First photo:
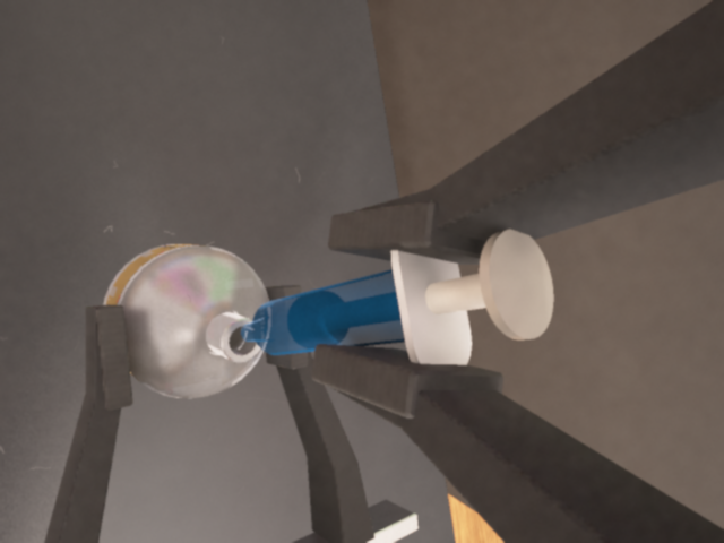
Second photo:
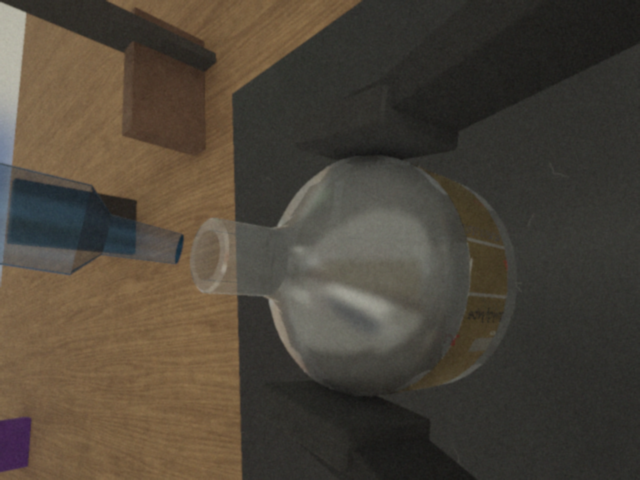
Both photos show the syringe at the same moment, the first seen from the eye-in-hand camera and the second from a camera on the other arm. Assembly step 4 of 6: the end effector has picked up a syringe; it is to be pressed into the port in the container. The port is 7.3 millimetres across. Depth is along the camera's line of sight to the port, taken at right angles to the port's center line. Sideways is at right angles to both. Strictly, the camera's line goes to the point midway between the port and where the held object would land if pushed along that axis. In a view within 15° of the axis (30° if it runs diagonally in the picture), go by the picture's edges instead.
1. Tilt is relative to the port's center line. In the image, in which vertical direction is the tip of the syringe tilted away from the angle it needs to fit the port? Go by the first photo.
Down
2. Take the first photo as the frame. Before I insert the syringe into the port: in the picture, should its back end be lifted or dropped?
Dropped
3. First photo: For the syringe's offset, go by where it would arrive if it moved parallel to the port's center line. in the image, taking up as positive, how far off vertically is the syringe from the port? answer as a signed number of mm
+2.3 mm
